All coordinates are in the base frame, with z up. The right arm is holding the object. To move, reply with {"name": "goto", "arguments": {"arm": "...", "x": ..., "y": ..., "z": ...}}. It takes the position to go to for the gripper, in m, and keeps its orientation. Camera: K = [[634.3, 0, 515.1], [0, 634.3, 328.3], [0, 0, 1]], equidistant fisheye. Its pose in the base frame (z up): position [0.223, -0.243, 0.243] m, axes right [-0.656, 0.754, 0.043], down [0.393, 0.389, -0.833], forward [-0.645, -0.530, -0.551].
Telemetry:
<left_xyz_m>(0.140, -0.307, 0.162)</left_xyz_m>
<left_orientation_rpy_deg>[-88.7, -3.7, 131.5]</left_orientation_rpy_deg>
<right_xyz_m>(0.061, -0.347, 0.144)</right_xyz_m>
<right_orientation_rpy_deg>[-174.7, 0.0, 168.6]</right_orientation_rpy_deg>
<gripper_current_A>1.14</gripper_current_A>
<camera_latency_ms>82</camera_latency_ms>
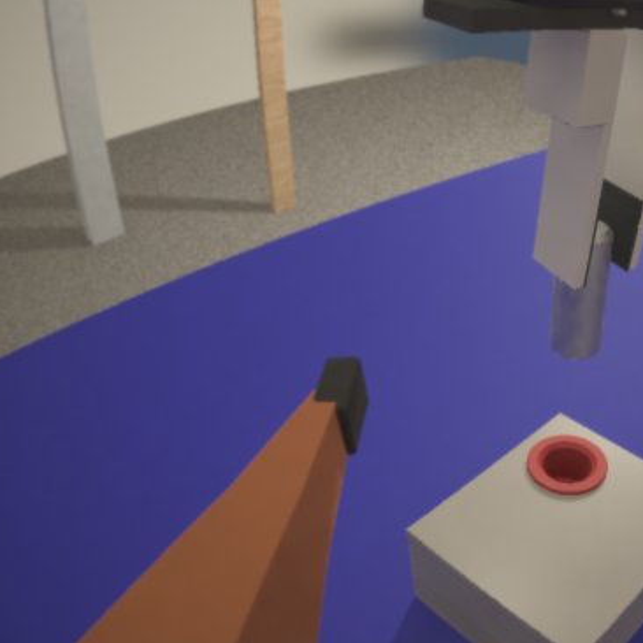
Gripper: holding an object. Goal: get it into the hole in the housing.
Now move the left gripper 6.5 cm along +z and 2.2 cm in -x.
{"name": "goto", "arguments": {"arm": "left", "x": 0.118, "y": -0.307, "z": 0.227}}

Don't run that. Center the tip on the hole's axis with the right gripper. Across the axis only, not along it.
{"name": "goto", "arguments": {"arm": "right", "x": 0.060, "y": -0.344, "z": 0.144}}
